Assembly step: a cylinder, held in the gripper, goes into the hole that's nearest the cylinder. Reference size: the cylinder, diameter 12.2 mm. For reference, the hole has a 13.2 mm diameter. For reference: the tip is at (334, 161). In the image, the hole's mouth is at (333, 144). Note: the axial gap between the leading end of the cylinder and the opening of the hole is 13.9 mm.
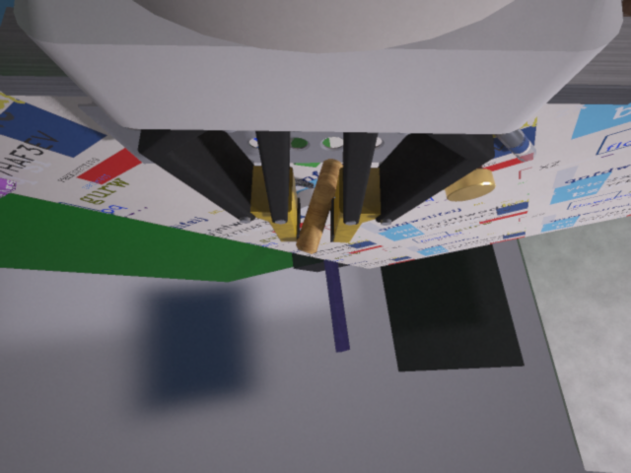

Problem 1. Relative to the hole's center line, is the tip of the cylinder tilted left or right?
Right
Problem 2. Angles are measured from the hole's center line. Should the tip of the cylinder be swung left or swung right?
It should be swung left.
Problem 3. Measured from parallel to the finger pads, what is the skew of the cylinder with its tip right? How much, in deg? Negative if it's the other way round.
+17
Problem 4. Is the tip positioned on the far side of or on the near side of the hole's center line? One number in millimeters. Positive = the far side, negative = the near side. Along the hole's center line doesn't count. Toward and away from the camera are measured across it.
-5
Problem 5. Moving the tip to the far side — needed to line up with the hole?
Yes
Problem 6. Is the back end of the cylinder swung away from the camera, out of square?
Yes
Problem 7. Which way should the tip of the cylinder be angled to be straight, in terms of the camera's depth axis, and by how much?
Away from the camera, 8°
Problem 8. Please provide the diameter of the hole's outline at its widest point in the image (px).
22 px
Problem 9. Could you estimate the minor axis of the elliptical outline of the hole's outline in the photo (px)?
11 px
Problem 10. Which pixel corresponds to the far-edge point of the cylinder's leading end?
(335, 164)
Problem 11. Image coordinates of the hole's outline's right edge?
(344, 144)
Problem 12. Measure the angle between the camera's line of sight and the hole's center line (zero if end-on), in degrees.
60 deg
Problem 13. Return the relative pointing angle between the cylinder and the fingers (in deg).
99 deg
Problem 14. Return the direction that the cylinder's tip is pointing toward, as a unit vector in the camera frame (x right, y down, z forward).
[0.31, -0.95, 0.09]
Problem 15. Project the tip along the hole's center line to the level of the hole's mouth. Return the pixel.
(334, 139)
